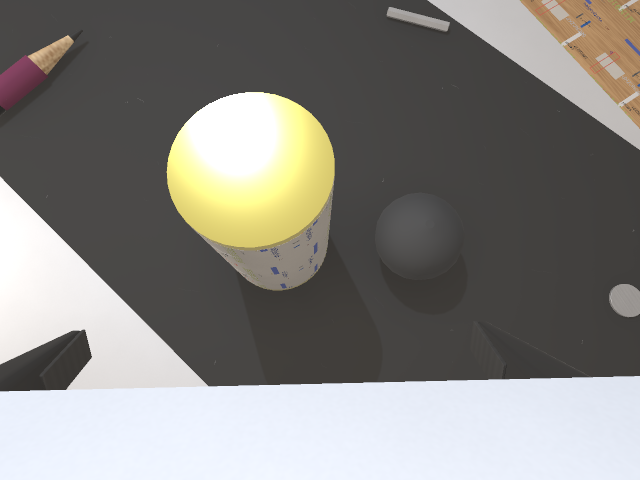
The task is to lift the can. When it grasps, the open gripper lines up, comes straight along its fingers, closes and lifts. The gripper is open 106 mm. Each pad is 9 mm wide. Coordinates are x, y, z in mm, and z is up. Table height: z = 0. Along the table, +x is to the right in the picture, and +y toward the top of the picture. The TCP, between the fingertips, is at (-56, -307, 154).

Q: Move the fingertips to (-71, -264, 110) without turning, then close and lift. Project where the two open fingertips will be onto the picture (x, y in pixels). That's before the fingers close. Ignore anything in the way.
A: (126, 236) and (386, 231)

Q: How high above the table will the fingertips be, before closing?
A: 110 mm

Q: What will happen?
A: It slips out as the fingers close.

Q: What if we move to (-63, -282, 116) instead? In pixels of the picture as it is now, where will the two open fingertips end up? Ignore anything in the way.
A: (133, 276) and (411, 270)

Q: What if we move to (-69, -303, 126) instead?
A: (98, 332) and (404, 325)

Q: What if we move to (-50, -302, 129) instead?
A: (149, 329) and (462, 322)

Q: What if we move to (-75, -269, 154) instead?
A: (42, 212) and (396, 206)

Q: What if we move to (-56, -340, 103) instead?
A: (150, 434) and (430, 427)

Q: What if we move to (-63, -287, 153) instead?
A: (78, 273) and (441, 265)
